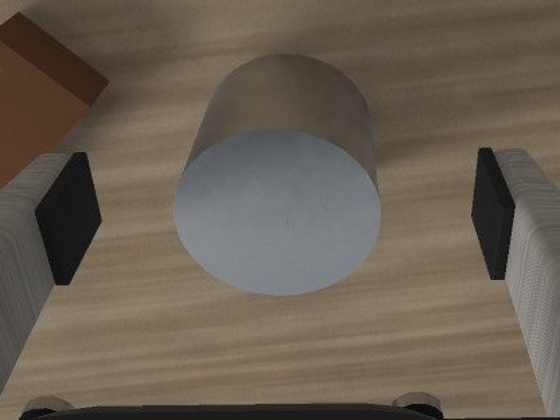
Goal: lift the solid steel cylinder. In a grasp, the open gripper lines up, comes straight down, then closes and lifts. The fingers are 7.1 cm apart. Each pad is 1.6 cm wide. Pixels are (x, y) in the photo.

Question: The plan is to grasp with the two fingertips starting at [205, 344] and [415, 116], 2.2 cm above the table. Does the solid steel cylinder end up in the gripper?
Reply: Yes
